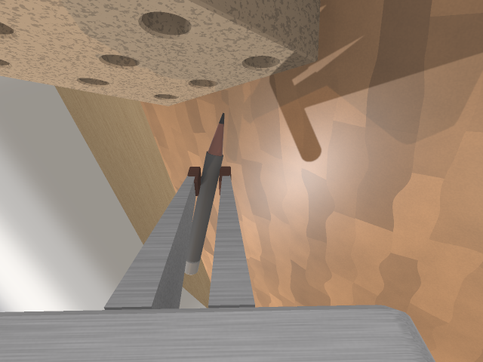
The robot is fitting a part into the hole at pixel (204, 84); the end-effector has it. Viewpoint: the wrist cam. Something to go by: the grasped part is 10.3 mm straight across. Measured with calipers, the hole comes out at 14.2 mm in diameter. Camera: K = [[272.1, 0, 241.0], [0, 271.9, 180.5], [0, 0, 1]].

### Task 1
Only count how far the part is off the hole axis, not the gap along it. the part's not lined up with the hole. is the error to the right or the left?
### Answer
to the right
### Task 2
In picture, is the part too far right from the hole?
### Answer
Yes
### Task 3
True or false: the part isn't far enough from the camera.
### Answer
False
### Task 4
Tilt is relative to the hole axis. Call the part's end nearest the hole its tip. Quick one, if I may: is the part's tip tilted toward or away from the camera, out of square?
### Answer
Toward
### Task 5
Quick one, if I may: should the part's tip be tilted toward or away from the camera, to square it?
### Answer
Away
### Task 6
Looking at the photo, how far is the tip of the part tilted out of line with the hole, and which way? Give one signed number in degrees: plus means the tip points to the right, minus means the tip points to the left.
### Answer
10.2°
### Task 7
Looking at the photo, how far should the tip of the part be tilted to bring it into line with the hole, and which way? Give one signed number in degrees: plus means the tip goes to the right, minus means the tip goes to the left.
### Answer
-10.2°
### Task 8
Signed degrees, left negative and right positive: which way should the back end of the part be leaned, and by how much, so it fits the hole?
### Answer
+10.2°
